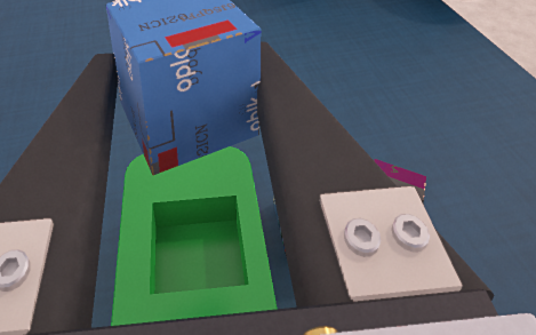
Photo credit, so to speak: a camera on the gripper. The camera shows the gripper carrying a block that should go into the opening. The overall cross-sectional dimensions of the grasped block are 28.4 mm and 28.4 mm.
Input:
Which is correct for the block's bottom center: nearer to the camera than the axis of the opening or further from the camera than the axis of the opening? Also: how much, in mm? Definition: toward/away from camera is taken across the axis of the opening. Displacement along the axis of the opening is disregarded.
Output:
6 mm nearer
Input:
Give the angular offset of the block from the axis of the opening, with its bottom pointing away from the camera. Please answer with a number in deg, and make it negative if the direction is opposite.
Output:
-5
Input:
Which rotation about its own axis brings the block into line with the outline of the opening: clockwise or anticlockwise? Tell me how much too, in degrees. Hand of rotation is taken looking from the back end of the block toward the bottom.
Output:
20° clockwise
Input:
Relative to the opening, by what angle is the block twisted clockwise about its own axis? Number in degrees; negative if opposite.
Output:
-20
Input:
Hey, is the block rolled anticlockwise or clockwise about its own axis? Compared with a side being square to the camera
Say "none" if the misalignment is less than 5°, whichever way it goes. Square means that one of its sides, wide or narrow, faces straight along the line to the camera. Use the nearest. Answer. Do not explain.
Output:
anticlockwise
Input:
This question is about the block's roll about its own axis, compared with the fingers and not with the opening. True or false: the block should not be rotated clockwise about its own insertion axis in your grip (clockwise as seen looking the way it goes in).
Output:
False
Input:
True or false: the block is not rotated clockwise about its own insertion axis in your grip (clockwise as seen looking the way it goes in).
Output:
True
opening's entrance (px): (196, 240)
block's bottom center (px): (186, 118)
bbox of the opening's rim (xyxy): [149, 195, 248, 294]
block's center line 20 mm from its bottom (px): (181, 56)
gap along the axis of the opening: 66 mm
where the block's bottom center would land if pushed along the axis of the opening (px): (197, 257)
